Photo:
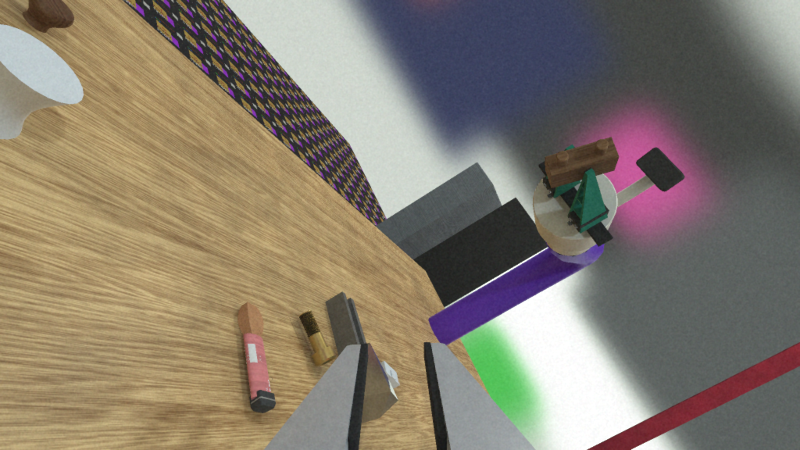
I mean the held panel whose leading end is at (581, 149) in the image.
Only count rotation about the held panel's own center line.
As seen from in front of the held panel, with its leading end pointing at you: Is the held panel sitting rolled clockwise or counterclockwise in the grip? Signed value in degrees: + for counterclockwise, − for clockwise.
-17.2
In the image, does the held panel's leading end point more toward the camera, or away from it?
toward
